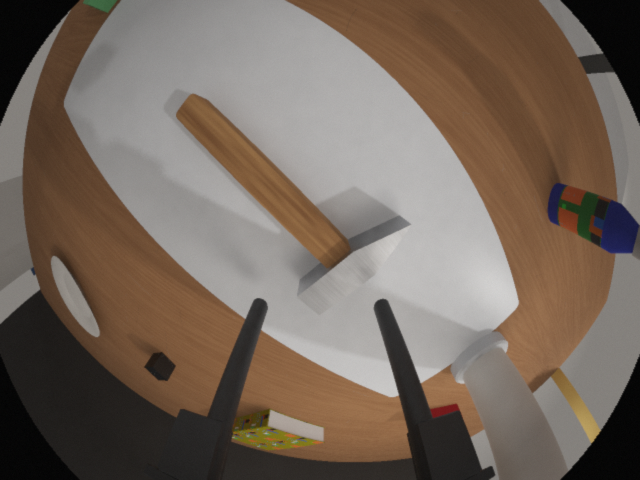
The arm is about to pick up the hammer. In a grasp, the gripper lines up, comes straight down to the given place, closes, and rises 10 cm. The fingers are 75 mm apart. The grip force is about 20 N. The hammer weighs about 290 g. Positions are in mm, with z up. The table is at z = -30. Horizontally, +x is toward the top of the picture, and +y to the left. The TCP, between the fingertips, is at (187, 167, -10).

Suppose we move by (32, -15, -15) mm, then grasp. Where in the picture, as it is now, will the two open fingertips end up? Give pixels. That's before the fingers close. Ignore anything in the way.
(288, 255) and (393, 255)

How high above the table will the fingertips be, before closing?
5 mm

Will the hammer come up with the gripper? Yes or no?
Yes

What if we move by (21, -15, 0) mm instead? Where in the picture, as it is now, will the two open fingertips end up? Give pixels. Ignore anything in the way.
(286, 280) and (398, 279)

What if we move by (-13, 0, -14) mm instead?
(273, 305) and (367, 306)

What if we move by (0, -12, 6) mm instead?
(282, 310) and (390, 309)

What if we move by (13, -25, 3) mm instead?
(301, 293) and (410, 290)
